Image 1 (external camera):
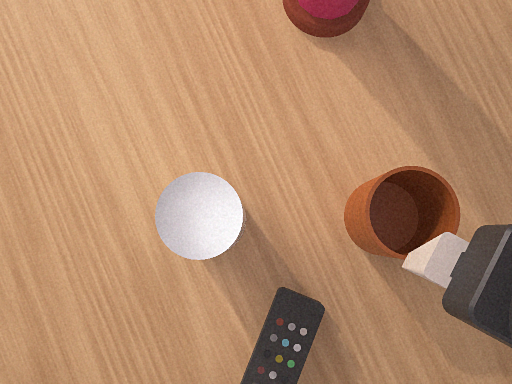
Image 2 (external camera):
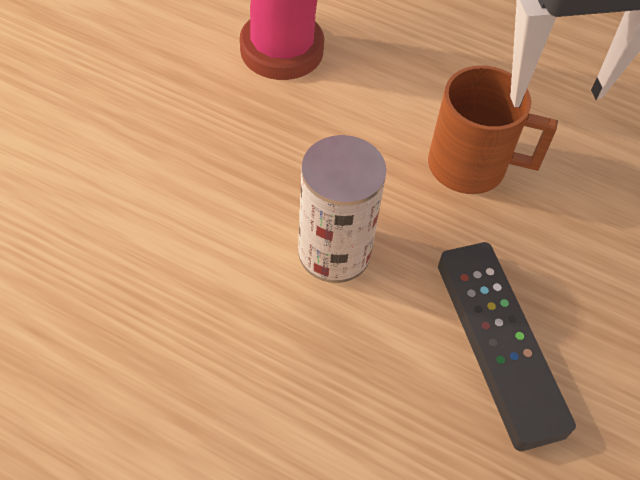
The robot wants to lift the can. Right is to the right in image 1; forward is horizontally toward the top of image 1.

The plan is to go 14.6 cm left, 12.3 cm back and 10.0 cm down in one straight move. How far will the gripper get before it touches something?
All the way
